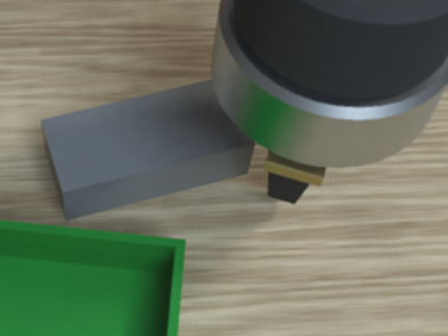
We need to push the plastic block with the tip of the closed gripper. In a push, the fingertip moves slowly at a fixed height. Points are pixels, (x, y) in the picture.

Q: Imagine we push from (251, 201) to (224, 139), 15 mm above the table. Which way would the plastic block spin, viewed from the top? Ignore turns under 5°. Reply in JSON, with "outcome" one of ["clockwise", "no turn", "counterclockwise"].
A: {"outcome": "counterclockwise"}
